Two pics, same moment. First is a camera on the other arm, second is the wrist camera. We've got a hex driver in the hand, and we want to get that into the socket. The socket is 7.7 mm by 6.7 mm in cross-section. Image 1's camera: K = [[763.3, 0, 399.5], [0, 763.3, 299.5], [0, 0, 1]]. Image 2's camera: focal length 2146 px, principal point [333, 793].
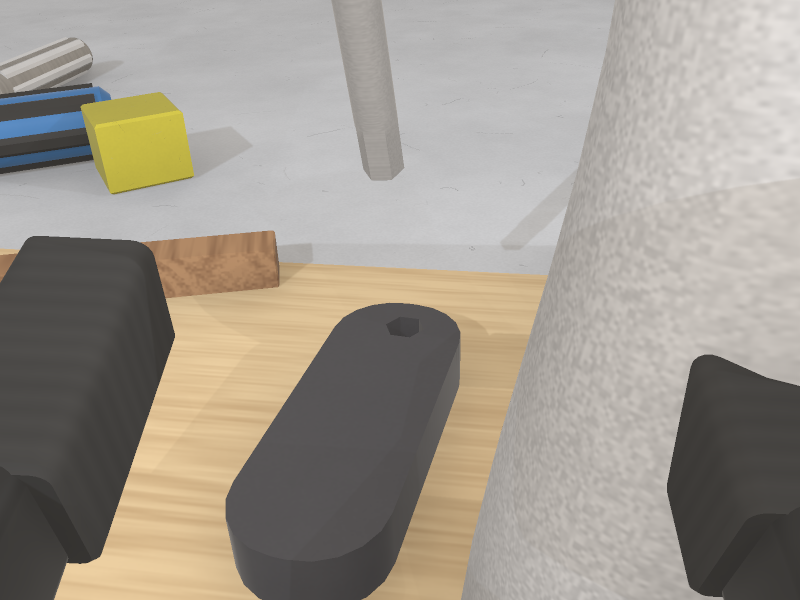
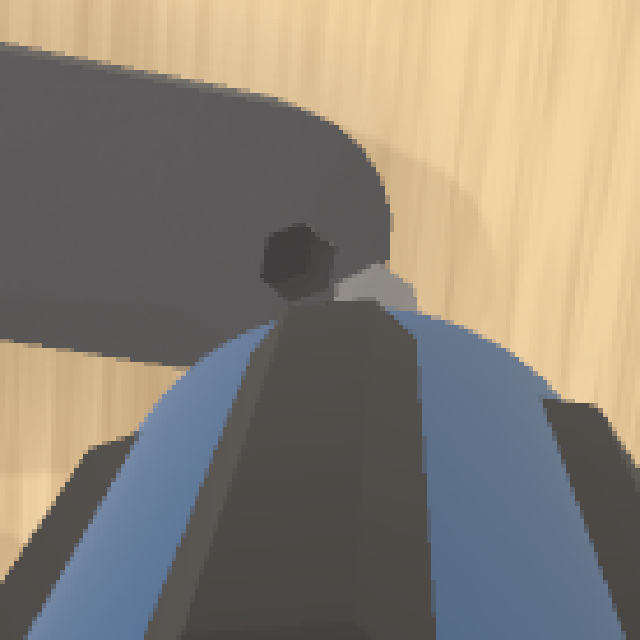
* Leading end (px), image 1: [384, 170]

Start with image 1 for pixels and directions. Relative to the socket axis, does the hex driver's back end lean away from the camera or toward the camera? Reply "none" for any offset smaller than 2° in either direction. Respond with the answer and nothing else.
Toward
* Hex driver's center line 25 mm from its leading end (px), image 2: [372, 360]
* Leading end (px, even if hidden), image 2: [375, 307]

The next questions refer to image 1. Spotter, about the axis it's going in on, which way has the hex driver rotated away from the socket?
Counterclockwise

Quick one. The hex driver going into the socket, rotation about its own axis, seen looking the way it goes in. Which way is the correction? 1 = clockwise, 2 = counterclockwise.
1
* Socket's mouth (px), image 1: [404, 326]
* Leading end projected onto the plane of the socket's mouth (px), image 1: [391, 331]

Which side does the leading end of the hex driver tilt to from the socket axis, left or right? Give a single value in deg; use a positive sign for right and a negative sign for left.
+5

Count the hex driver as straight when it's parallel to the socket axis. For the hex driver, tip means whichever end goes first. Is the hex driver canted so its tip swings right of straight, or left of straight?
Right
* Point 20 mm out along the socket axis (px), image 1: [401, 234]
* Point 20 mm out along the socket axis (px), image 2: [354, 305]

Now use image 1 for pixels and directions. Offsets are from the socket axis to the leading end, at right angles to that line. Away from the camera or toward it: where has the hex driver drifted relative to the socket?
Toward it
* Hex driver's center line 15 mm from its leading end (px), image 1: [371, 93]
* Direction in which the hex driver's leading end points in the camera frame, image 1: [0.11, 0.68, 0.72]
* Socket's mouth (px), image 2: [298, 262]
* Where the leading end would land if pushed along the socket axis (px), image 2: [279, 236]

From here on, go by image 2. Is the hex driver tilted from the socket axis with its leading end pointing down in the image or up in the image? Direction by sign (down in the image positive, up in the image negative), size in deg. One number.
+4
